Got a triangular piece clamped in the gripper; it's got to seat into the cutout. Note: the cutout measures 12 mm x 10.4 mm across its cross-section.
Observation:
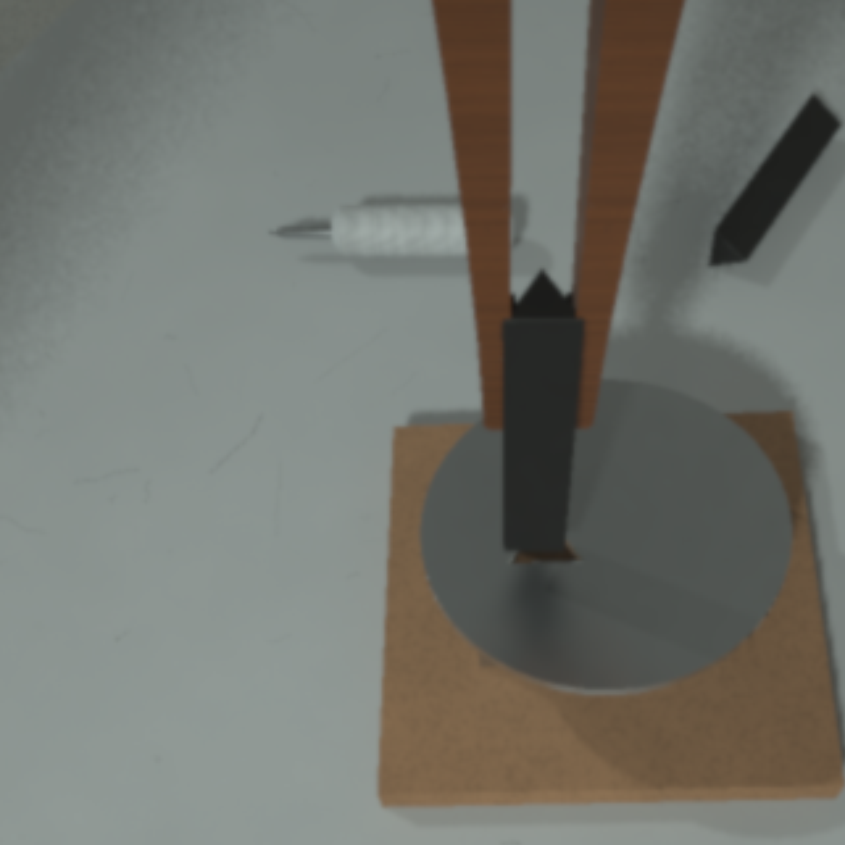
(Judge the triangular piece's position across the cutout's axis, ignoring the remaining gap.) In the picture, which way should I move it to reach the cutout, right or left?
right

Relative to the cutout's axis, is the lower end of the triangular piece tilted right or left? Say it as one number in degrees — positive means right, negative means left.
-2.3

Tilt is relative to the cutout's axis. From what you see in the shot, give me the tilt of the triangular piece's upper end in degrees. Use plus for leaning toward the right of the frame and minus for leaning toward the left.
2.3°

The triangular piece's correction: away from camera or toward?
Away from the camera.

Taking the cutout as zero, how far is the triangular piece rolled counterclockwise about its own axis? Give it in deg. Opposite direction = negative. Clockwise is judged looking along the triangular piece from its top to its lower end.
0.0

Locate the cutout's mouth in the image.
(545, 543)

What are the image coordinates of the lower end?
(533, 537)

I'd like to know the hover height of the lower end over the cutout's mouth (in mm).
5.7 mm
